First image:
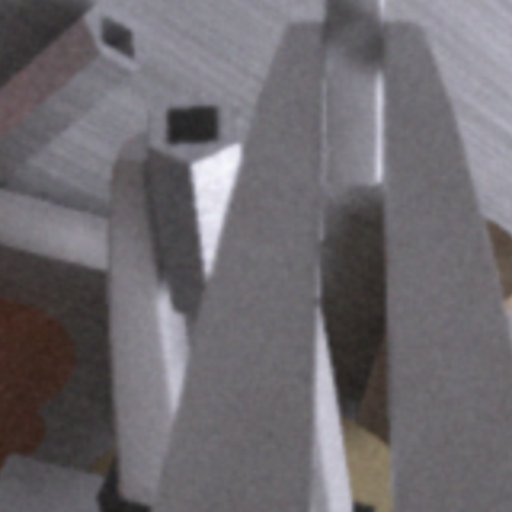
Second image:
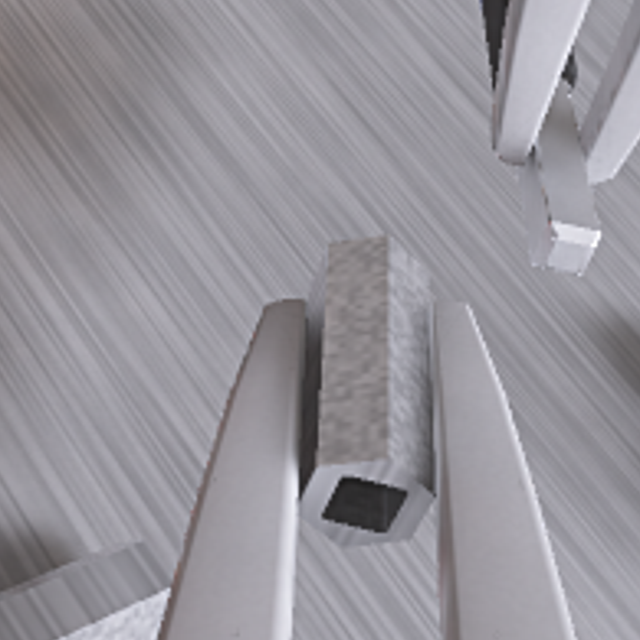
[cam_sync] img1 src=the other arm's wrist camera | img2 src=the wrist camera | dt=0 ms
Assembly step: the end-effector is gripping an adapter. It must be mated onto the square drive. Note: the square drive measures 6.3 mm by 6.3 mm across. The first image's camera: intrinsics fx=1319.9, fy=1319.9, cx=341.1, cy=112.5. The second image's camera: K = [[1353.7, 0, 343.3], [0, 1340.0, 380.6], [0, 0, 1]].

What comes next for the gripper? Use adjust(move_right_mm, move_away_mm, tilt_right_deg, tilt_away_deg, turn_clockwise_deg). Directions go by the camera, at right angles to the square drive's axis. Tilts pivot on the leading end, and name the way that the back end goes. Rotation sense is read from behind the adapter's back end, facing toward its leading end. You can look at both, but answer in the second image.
adjust(22.3, -0.3, 1, -2, -5)
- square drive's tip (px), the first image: [353, 171]
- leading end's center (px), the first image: [192, 124]
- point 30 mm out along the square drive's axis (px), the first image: [353, 321]
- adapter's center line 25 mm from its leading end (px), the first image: [207, 248]
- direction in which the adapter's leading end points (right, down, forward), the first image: [0.00, -0.70, -0.71]
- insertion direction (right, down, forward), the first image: [0.00, -0.72, -0.69]
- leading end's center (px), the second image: [368, 277]
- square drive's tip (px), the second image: [566, 255]
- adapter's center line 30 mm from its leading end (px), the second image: [365, 469]
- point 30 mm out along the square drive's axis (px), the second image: [600, 439]
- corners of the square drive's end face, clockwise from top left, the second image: [553, 232], [597, 242], [580, 278], [537, 268]
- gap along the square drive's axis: 0.3 mm
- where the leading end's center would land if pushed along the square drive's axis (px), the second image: [368, 276]
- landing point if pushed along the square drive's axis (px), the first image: [192, 123]
